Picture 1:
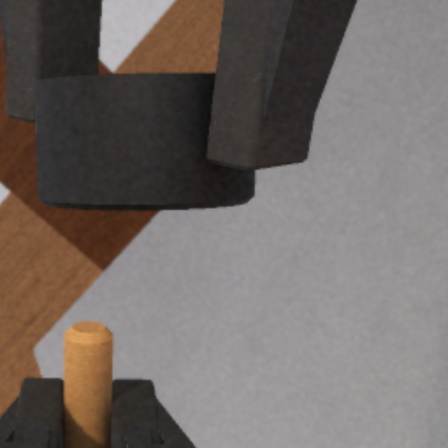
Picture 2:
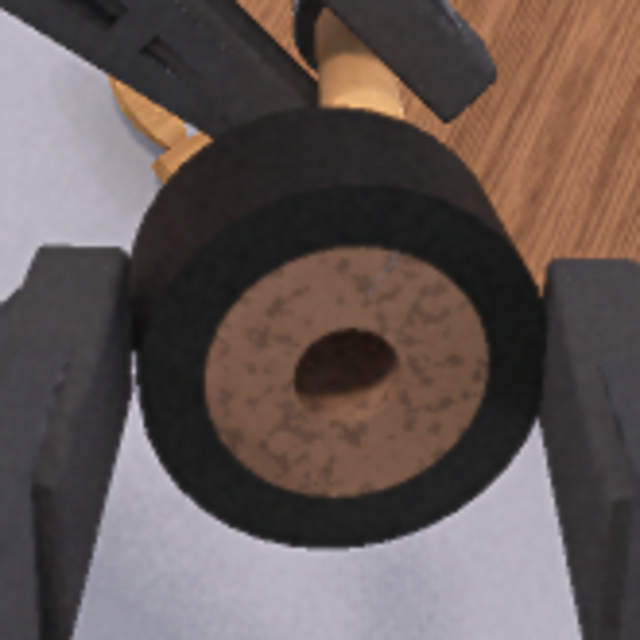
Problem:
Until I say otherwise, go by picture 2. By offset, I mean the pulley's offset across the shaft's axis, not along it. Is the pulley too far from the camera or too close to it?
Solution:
Too far from the camera, by 5.9 mm.
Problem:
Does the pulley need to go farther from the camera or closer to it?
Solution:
Closer to the camera, by 5.9 mm.
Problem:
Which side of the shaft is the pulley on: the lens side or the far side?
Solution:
the far side
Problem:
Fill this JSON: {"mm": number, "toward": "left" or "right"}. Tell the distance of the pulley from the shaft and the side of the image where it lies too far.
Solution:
{"mm": 5.0, "toward": "left"}
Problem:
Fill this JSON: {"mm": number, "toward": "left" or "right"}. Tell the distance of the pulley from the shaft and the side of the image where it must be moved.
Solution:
{"mm": 5.0, "toward": "right"}
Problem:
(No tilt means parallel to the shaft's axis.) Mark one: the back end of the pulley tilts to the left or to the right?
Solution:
right
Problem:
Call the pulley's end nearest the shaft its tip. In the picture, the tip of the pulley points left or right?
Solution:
left
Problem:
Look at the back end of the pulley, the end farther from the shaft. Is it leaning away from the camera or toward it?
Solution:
Away
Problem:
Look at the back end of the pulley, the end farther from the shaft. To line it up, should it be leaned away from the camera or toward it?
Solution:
Toward it
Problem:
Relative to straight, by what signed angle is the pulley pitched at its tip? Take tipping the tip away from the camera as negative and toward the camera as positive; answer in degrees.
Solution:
+5°
